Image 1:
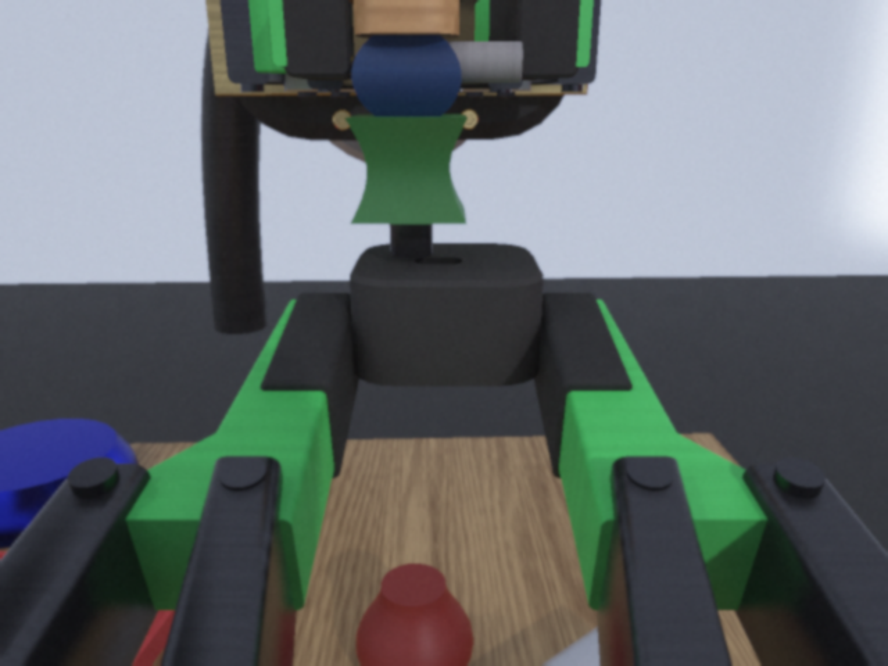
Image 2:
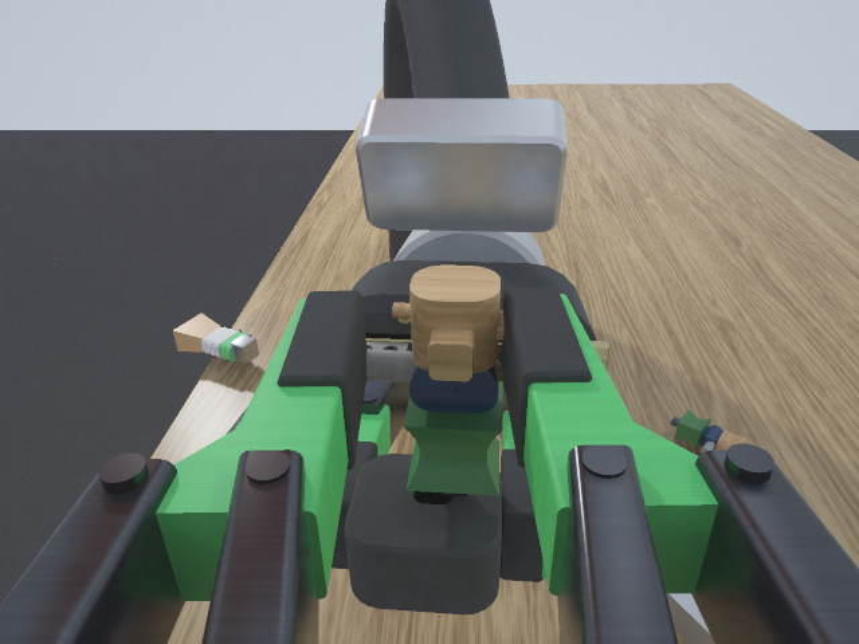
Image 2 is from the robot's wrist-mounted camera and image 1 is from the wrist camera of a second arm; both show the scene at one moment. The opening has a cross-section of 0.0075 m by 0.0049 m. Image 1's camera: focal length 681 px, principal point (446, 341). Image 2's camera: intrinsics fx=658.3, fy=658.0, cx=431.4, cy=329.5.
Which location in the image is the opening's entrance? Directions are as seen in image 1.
(438, 260)
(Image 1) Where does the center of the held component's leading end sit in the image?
(411, 254)
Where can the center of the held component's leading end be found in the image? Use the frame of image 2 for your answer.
(454, 489)
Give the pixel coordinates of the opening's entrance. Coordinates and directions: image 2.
(433, 495)
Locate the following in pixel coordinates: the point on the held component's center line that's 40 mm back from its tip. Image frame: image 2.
(455, 304)
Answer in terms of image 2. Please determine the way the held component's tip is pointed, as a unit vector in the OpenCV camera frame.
[0.02, 0.87, 0.49]
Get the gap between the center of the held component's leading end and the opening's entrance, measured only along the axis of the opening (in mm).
1.2 mm
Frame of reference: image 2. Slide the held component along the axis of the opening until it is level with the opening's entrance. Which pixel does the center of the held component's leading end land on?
(454, 493)
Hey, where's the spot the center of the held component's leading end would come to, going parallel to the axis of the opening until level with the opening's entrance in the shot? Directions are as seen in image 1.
(411, 261)
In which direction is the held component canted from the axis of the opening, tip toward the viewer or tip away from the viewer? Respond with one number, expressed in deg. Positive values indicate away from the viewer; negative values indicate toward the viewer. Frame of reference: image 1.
0.0
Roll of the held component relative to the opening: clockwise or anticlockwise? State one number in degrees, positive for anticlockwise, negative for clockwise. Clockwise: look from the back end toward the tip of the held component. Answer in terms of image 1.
0.0
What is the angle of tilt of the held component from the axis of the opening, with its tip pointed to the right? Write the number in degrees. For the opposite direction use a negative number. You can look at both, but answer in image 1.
0.0
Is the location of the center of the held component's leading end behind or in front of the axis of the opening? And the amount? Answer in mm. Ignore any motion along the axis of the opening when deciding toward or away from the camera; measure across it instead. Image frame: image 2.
Behind, 0.3 mm
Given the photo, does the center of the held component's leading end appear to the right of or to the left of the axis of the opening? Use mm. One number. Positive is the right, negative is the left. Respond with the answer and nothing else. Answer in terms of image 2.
4.2
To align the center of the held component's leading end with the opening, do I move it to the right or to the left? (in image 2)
Left
